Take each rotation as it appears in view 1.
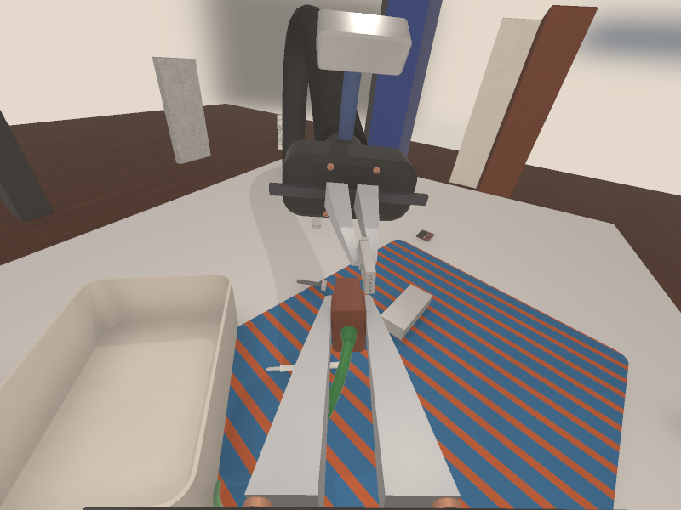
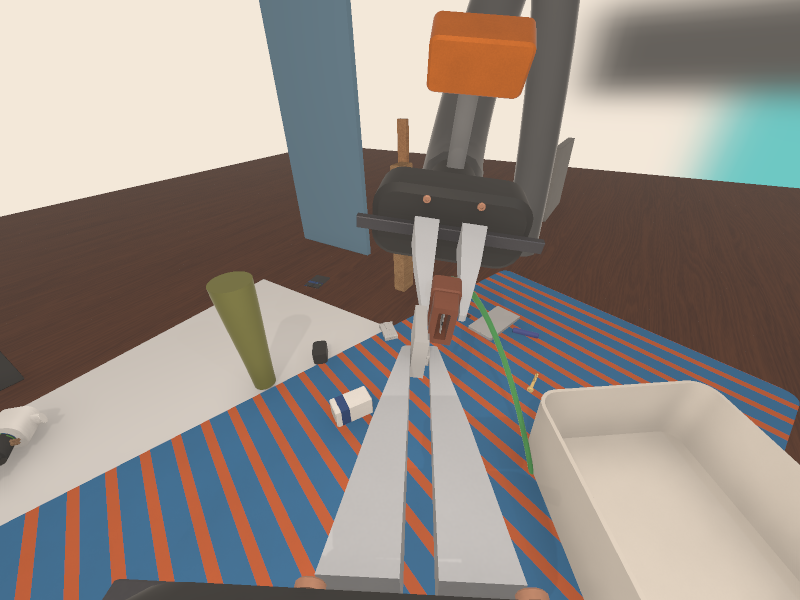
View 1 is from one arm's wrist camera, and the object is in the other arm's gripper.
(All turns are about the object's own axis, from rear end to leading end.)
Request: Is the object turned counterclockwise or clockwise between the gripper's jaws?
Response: Counterclockwise
